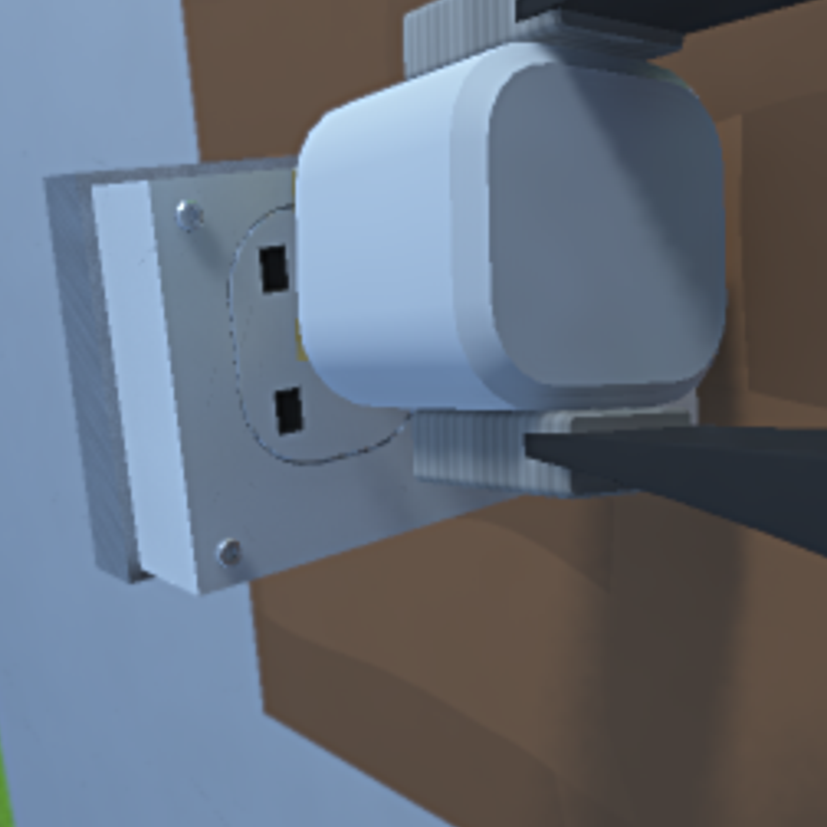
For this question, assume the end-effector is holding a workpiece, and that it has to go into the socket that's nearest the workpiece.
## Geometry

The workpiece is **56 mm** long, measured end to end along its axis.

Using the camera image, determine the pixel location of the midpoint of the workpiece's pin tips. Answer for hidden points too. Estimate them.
[358, 268]
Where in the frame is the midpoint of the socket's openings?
[332, 331]
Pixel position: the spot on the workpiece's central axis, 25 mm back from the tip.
[454, 253]
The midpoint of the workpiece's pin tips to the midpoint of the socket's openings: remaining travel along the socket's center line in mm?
4.6 mm
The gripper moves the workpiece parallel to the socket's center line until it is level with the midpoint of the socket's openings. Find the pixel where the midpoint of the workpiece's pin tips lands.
[341, 267]
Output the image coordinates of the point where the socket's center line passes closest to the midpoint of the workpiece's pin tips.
[349, 333]
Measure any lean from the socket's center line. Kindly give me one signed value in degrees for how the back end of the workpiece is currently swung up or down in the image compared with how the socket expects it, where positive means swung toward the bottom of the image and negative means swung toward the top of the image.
-5.1°
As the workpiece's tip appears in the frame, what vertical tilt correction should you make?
Tip tilted up
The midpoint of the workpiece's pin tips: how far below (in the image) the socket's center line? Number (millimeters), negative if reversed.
-10.1
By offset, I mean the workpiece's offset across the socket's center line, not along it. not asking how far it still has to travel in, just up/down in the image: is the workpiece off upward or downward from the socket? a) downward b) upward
b
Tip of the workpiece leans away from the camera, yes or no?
Yes
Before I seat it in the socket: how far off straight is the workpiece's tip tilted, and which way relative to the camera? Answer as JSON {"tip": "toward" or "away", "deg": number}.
{"tip": "away", "deg": 3.4}
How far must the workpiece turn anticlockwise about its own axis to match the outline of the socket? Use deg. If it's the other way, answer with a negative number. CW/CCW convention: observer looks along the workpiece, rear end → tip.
8.6
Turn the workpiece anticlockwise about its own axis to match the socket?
yes
